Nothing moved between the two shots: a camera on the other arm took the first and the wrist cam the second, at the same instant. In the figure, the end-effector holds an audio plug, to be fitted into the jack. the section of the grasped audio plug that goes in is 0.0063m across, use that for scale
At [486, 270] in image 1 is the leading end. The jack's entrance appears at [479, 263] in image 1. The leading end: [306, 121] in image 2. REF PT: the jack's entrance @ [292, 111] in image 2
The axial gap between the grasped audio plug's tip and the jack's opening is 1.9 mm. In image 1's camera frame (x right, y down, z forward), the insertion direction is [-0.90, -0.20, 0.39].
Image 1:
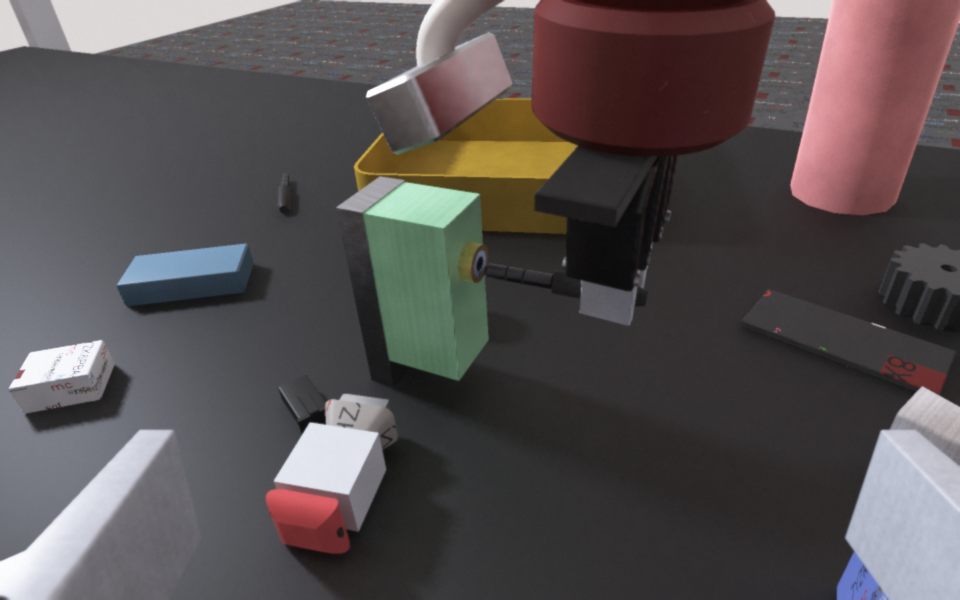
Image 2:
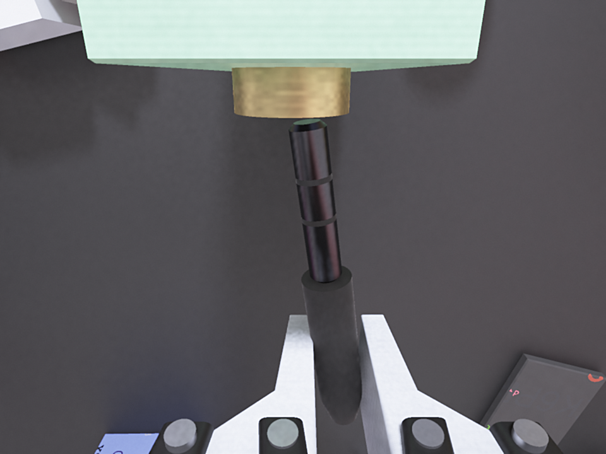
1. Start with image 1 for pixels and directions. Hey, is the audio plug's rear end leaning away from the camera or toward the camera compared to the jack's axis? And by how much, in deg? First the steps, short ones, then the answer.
If it were straight, the audio plug would be seen about 68° from end-on
It's seen about 76° from end-on
Its rear end leans 76 - 68 = 8° away from the camera, so its leading end points toward the camera
=> Away, 8°
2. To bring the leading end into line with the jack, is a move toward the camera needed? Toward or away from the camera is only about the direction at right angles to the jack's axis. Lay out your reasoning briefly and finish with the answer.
Image 1: leading end at [486, 270], jack at [479, 263]
Image 2: leading end at [306, 121], jack at [292, 111]
Let g be the gap along the axis, d the offset away from image 1's camera, and s the offset downward in image 1
s ≈ 2.1 mm
In image 1 it looks 3.4 mm out along the axis: 0.92 g + 0.39 d = 3.4
In image 2 it looks 2.4 mm across the axis (right is positive): 0.83 d - 0.55 s = 2.4
Solving: g = 1.9 mm, d = 4.3 mm
=> Yes
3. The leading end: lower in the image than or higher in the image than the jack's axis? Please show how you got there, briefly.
Leading end at [486, 270], jack at [479, 263]
Gap along the axis ≈ 1.9 mm
Pushed straight in, it lands at [482, 269]
Its miss has a component of 4.8 px down in the image
Scale that way ≈ 2.3 px/mm
Offset = 4.8 / 2.3 = 2.1 mm
=> Lower
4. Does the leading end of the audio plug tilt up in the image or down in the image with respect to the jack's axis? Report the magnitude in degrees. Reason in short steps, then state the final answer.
Leading end at [486, 270]
50 mm back along its center line: [601, 290]
If it were straight, that would be at [598, 293]
The difference has a component of 3.7 px up in the image
At about 2.44 px/mm, that's 3.7 / 2.44 = 1.5 mm
Its rear end leans asin(1.5 / 50) = 2° that way, so its leading end points down in the image
=> Down, 2°
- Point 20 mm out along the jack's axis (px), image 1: [522, 272]
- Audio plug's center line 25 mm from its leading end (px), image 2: [323, 254]
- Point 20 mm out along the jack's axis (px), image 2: [293, 234]
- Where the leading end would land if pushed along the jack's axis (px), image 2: [306, 109]
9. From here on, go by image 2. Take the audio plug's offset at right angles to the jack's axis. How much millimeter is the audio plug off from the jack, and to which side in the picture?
2.3 mm to the right
